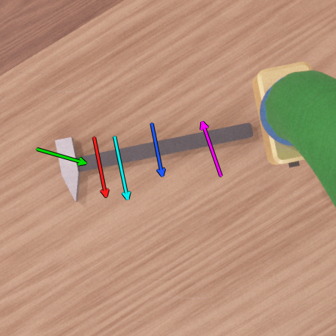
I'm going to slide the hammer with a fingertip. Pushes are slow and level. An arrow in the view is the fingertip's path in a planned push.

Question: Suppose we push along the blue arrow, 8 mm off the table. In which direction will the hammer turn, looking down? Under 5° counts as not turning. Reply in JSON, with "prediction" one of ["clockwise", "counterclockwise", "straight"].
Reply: {"prediction": "clockwise"}
